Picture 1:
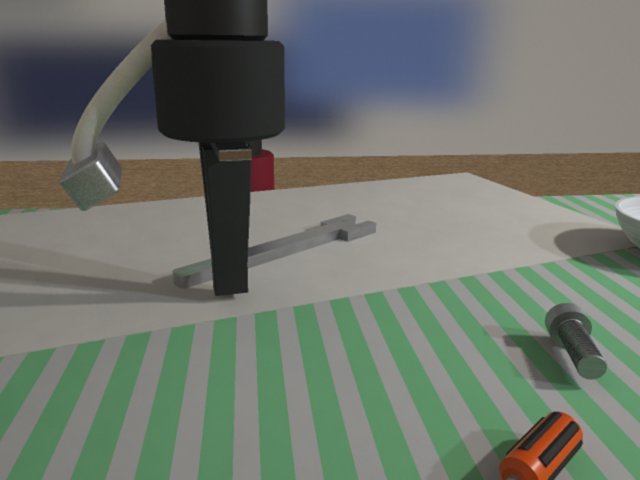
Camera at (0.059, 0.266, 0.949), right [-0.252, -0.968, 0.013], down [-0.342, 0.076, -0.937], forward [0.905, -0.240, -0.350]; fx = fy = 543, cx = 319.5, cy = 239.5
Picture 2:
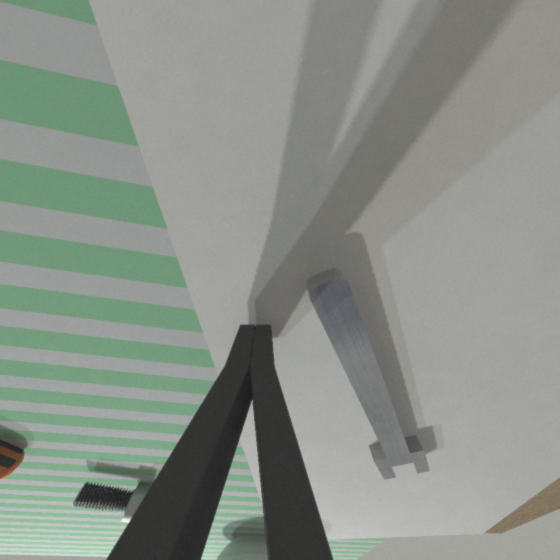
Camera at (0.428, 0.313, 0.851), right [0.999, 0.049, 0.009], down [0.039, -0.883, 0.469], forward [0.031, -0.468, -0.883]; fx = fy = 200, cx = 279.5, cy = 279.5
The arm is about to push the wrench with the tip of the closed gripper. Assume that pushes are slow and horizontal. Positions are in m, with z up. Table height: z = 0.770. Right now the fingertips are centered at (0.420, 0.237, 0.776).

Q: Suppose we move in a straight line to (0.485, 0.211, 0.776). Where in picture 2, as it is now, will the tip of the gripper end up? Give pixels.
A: (368, 378)

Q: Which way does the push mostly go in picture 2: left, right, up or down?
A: right

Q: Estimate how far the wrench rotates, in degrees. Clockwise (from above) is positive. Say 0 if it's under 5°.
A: 12
